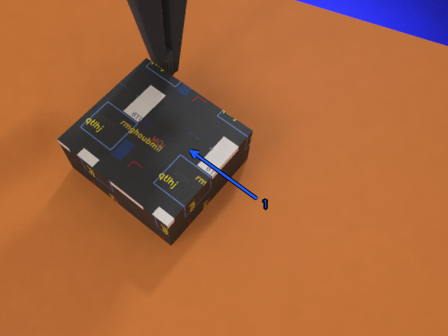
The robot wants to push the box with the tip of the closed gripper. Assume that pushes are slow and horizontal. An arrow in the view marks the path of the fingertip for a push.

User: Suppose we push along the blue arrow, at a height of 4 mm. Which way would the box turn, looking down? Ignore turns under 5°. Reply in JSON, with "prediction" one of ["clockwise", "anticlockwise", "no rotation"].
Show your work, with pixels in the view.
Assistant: The push goes from (256, 198) to (191, 151).
In the view, it goes mostly left.
The center of mass is at (158, 149). Projected to the push's height, it's at (160, 160).
The push's line passes above the center of mass.
Pushing left, above the center of mass, turns it counterclockwise.
Answer: {"prediction": "anticlockwise"}
